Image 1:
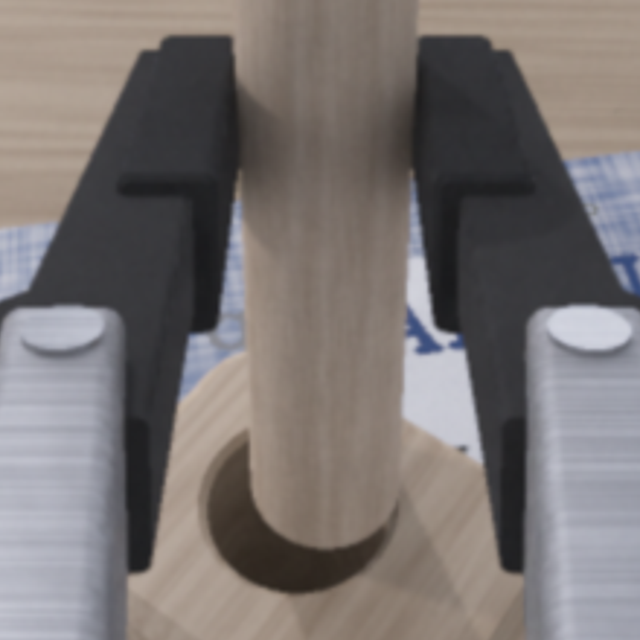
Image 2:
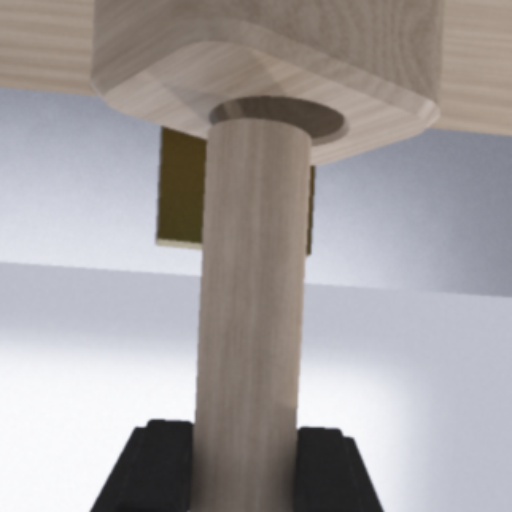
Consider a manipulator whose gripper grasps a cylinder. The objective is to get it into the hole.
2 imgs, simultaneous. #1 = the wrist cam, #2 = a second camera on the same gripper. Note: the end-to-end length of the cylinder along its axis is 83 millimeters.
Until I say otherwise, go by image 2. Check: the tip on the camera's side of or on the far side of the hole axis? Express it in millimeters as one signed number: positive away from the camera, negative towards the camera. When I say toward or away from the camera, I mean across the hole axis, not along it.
1
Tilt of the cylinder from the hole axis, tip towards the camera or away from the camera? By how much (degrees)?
0°
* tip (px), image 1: [325, 478]
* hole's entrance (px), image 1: [298, 501]
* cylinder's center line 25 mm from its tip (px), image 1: [325, 310]
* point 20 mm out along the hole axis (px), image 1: [296, 370]
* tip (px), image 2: [259, 137]
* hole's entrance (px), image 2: [279, 123]
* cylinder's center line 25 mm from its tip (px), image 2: [251, 308]
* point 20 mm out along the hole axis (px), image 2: [273, 261]
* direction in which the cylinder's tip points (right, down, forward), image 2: [0.05, -1.00, -0.01]
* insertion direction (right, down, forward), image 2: [0.05, -1.00, -0.01]
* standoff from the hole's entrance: 2 mm
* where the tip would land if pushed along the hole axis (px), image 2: [260, 125]
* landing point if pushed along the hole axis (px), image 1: [325, 490]
